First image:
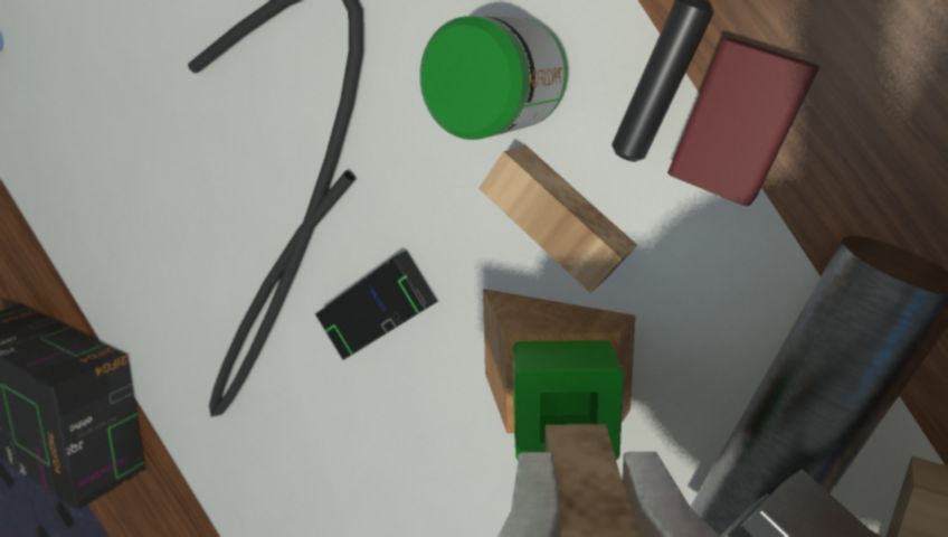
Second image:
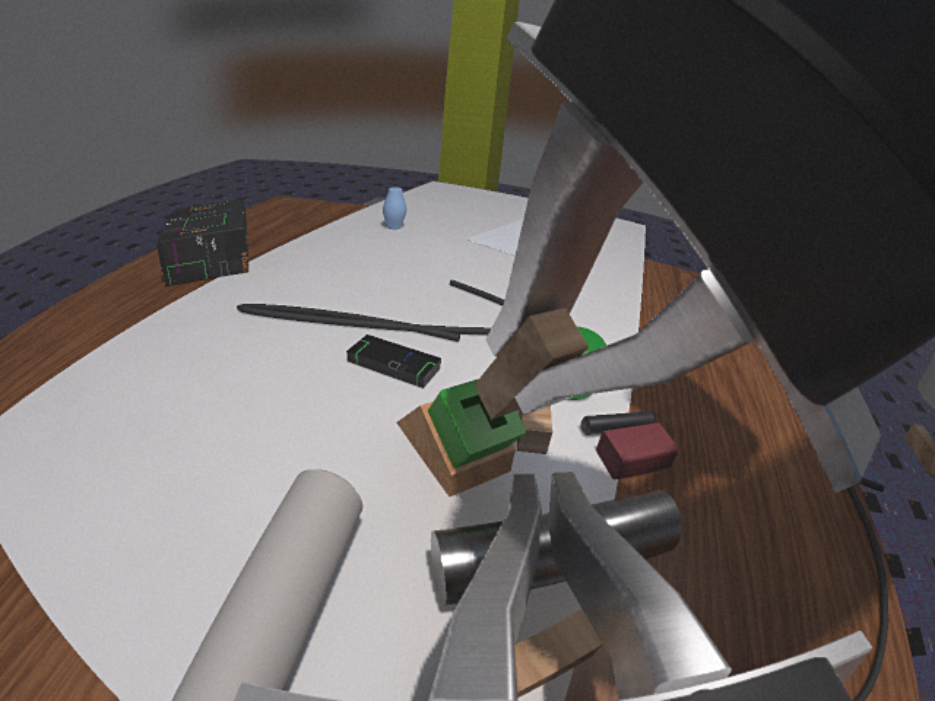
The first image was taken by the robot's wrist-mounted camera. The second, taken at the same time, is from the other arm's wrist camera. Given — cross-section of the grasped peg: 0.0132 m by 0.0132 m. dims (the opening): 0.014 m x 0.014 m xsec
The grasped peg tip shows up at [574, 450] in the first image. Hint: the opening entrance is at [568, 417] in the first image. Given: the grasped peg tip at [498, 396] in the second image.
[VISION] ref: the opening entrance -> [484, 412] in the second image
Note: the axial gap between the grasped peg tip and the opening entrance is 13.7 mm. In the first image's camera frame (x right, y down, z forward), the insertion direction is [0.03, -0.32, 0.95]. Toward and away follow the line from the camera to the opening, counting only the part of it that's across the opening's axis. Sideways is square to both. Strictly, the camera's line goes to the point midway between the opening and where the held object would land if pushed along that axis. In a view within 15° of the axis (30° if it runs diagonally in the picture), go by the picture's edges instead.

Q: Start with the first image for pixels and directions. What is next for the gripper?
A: It's lined up and straight, so guide it straight in.
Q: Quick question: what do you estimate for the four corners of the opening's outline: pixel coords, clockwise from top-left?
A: [539, 392], [598, 391], [596, 442], [539, 443]
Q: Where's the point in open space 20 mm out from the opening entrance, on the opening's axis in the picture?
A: [578, 467]
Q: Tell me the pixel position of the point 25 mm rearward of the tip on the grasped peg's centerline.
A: [590, 527]
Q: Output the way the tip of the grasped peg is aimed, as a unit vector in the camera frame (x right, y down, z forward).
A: [0.03, -0.31, 0.95]
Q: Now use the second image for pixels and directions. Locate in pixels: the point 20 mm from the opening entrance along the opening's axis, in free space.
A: [506, 389]
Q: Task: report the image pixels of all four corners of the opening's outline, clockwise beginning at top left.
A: [459, 400], [491, 390], [508, 423], [475, 435]
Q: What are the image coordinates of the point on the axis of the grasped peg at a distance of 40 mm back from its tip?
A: [557, 334]
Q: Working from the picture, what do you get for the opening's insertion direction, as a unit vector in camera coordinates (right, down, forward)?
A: [-0.33, 0.49, 0.81]
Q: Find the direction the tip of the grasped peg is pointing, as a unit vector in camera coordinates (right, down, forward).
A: [-0.34, 0.49, 0.80]
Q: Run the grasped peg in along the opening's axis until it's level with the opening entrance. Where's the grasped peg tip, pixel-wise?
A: [484, 412]
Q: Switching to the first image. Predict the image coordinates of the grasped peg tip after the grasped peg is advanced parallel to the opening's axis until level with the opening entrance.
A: [568, 417]
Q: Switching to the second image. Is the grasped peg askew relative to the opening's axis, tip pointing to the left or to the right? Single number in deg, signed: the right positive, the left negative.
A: 0.0
